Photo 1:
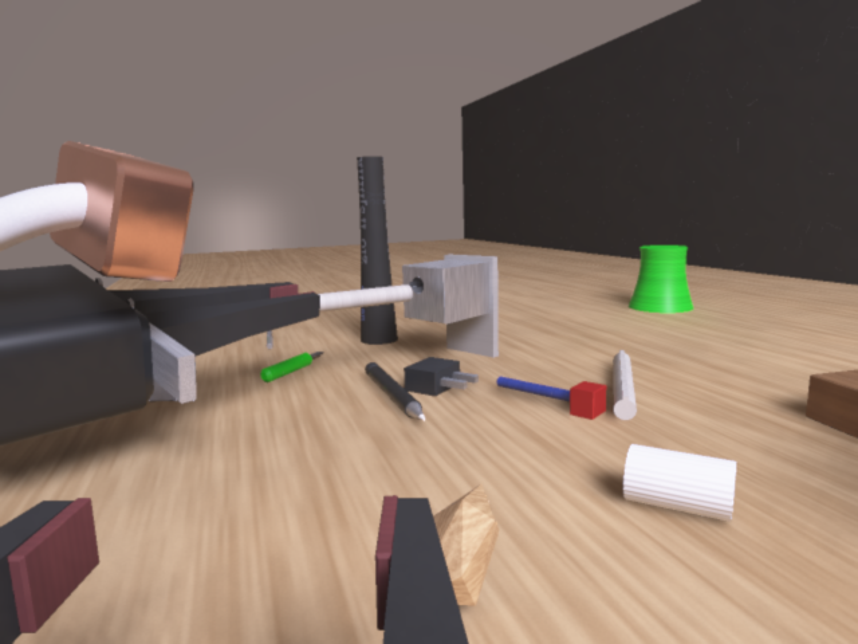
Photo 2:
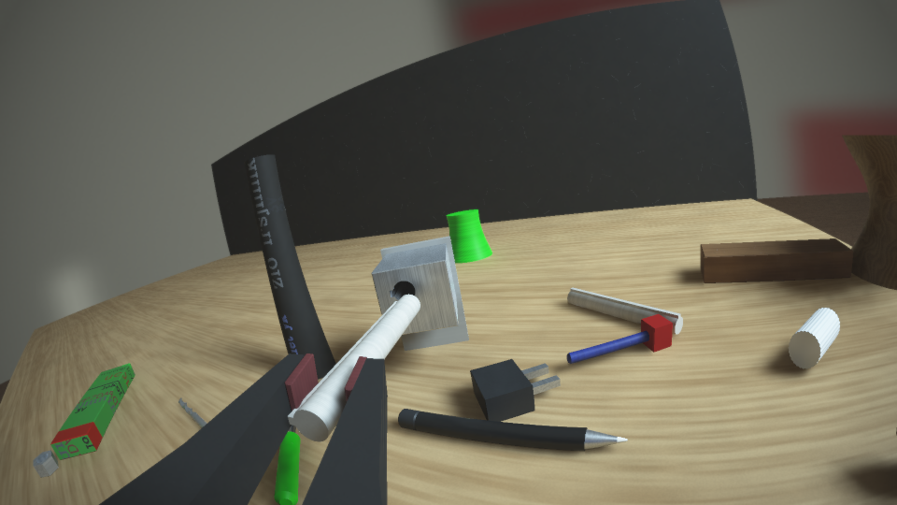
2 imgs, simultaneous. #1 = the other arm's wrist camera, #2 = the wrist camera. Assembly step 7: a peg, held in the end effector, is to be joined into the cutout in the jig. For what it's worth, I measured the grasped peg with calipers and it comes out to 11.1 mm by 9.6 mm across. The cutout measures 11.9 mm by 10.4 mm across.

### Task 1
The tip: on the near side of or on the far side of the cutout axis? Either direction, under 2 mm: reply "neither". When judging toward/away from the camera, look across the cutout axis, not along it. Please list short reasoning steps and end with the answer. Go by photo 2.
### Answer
Photo 2: tip at (409, 304), cutout at (404, 291)
Photo 1: tip at (407, 293), cutout at (417, 285)
Let g be the gap along the axis, d the offset away from photo 2's camera, and s the offset to the right in photo 2
s ≈ 4.1 mm
In photo 2 it looks 4.5 mm out along the axis: 0.33 g + 0.94 d - 0.04 s = 4.5
In photo 1 it looks 6.4 mm out along the axis: 0.71 g + 0.46 d - 0.53 s = 6.4
Solving: g = 11.5 mm, d = 0.9 mm
Answer: neither

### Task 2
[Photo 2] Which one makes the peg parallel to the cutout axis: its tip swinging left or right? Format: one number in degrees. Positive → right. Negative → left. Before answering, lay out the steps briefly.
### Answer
Tip at (409, 304)
50 mm back along its center line: (364, 360)
If it were straight, that would be at (393, 361)
The difference has a component of 28.3 px left
At about 3.3 px/mm, that's 28.3 / 3.3 = 8.6 mm
Its tail end leans asin(8.6 / 50) = 10° that way, so its tip points right
Answer: -10

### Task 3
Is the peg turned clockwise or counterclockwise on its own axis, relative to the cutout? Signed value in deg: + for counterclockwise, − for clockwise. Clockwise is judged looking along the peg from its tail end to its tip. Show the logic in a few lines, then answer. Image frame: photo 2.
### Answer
Across its tip, its midline runs from (397, 303) to (422, 305)
Matched to the cutout, that would run from (397, 306) to (421, 303)
So it's rolled about 10° clockwise
Answer: -10

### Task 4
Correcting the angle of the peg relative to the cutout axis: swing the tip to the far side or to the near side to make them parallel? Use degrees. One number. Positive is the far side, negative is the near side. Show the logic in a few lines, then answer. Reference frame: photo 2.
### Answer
Tip at (409, 304)
50 mm back along its center line: (364, 360)
If it were straight, that would be at (393, 361)
The difference has a component of 10.7 px to the far side
At about 2.79 px/mm, that's 10.7 / 2.79 = 3.8 mm
Its tail end leans asin(3.8 / 50) = 4° that way, so its tip points to the near side
Answer: 4

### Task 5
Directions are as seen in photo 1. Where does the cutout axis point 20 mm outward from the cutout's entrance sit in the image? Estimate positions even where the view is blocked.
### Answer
(393, 289)

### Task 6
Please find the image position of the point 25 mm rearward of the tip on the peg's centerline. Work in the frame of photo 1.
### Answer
(370, 297)

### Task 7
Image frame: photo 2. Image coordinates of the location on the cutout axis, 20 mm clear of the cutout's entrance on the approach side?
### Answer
(398, 306)

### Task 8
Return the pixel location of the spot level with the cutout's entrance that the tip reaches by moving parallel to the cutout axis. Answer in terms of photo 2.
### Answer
(412, 296)

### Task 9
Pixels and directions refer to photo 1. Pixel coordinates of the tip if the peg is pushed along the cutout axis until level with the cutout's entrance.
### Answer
(421, 290)
